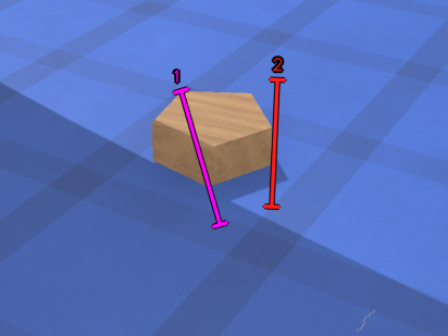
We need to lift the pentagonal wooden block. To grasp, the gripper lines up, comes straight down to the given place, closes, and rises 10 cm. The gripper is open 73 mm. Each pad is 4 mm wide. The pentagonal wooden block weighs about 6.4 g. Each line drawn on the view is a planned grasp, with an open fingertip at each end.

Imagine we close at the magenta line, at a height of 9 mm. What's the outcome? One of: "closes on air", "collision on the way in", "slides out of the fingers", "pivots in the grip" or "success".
success
